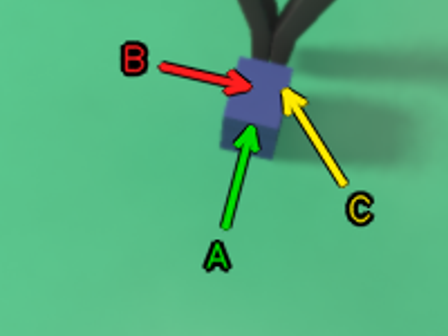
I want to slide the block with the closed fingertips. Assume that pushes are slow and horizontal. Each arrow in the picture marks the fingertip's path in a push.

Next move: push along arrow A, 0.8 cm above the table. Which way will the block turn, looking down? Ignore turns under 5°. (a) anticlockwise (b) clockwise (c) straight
c
